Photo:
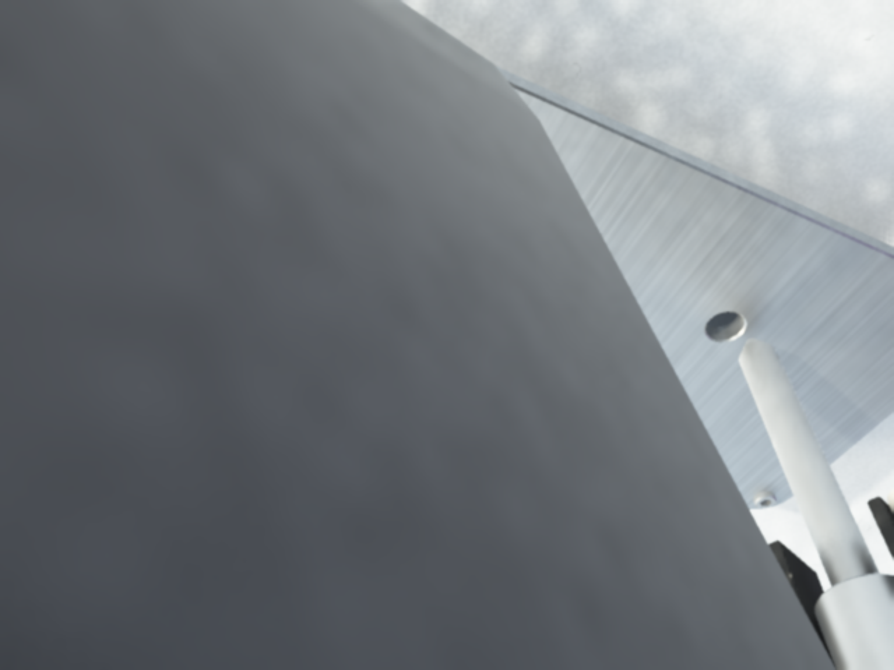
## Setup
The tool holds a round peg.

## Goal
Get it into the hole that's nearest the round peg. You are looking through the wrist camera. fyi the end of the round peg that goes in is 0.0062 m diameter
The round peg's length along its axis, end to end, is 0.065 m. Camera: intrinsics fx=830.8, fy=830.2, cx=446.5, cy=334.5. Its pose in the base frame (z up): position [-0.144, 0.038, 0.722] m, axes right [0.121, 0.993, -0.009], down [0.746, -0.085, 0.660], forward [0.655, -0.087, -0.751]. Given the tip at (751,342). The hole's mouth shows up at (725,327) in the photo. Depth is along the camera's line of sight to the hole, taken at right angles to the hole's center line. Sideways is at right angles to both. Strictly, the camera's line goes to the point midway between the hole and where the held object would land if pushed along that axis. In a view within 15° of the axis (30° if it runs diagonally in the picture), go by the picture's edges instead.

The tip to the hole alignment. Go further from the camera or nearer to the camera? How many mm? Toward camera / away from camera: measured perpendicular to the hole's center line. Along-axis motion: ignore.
nearer, 3.9 mm

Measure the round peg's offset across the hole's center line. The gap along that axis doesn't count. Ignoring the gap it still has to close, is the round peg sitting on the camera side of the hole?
No

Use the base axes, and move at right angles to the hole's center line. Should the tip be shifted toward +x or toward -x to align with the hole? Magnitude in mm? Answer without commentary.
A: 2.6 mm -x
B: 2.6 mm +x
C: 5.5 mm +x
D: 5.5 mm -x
A

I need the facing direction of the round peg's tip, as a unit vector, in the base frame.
[0.01, -0.02, -1.00]

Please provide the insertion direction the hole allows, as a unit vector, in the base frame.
[0.00, 0.00, -1.00]

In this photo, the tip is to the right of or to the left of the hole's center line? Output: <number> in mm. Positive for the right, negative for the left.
3.1

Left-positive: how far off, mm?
-3.1 mm

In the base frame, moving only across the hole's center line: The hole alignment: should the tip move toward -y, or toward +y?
-y

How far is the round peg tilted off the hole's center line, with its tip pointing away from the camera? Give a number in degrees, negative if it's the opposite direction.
0

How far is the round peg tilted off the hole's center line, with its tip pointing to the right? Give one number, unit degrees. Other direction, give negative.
-1

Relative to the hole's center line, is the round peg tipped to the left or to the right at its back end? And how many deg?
right, 1°

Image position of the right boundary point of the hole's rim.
(744,320)

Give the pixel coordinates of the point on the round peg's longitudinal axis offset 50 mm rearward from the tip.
(865,602)

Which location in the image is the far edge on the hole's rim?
(730,339)

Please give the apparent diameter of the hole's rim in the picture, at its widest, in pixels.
40 px

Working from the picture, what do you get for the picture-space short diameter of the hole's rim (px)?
27 px

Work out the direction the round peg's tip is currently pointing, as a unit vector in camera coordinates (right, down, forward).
[-0.01, -0.65, 0.76]

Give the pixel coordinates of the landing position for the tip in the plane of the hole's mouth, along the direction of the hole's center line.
(749,336)
